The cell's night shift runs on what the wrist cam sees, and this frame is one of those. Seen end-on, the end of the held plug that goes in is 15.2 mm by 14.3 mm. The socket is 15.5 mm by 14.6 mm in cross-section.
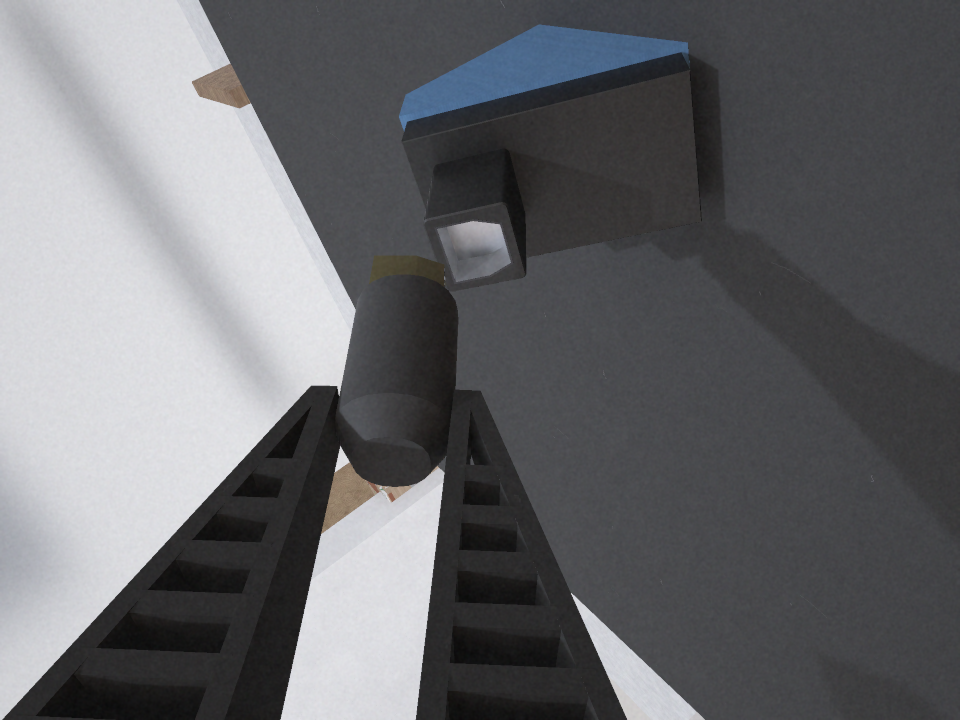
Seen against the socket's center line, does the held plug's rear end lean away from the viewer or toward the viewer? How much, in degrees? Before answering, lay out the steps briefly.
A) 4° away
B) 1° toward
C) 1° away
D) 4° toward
If it were straight, the held plug would be seen about 36° from end-on
It's seen about 40° from end-on
Its rear end leans 40 - 36 = 4° away from the viewer, so its tip points toward the viewer
So: A

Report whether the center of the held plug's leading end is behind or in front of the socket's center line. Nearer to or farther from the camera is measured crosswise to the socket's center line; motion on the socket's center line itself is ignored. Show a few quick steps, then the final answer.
Tip at [411, 283], socket at [475, 250]
Gap along the axis ≈ 21.3 mm
Pushed straight in, it lands at [422, 230]
Its miss has a component of 11.3 px toward the viewer
Scale that way ≈ 3.63 px/mm
Offset = 11.3 / 3.63 = 3.1 mm
So: in front

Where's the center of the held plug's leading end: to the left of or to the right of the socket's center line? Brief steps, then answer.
Tip at [411, 283], socket at [475, 250]
Gap along the axis ≈ 21.3 mm
Pushed straight in, it lands at [422, 230]
Its miss has a component of 56.0 px to the left
Scale that way ≈ 4.25 px/mm
Offset = 56.0 / 4.25 = 13.2 mm
So: left

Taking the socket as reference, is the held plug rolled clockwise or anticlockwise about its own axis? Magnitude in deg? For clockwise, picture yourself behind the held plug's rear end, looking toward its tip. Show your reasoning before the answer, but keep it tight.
Across its tip, its midline runs from [378, 283] to [445, 283]
Matched to the socket, that would run from [380, 290] to [443, 276]
So it's rolled about 15° clockwise
So: 15° clockwise

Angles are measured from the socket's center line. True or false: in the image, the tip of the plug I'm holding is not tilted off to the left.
False

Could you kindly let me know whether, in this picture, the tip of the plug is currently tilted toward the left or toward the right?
The tip is tilted toward the left.
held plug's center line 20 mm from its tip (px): [404, 350]
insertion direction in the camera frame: [0.04, -0.66, 0.75]
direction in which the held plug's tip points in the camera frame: [0.01, -0.72, 0.69]
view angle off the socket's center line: 33°
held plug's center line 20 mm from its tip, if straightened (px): [399, 344]
